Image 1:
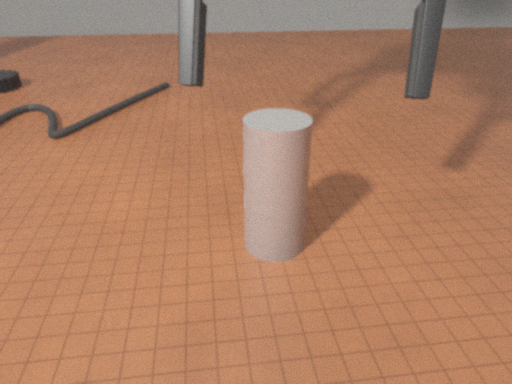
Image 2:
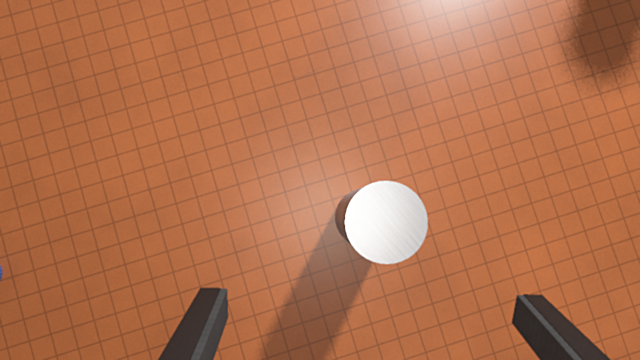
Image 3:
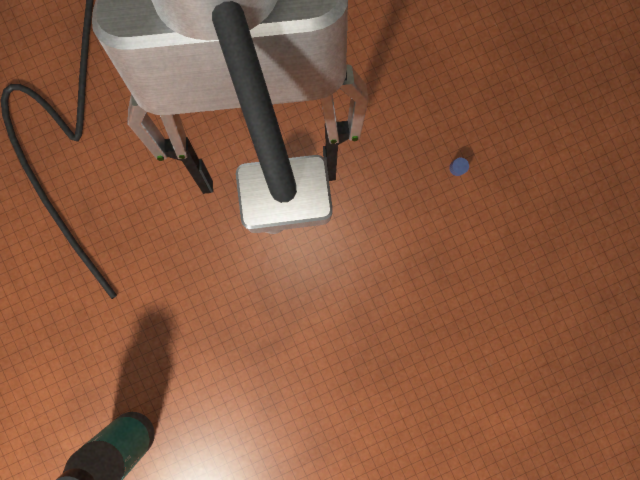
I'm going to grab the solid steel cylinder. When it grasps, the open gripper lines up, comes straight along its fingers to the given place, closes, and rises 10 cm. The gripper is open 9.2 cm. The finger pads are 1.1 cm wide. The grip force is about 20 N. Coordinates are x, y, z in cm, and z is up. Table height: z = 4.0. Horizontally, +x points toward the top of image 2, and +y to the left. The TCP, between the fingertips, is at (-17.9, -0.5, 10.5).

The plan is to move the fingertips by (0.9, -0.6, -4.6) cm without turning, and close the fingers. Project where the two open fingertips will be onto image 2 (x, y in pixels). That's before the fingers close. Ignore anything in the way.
(265, 256) and (474, 260)

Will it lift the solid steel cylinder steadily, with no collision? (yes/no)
no

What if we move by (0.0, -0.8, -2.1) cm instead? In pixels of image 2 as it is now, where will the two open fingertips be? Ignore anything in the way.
(262, 288) and (507, 294)
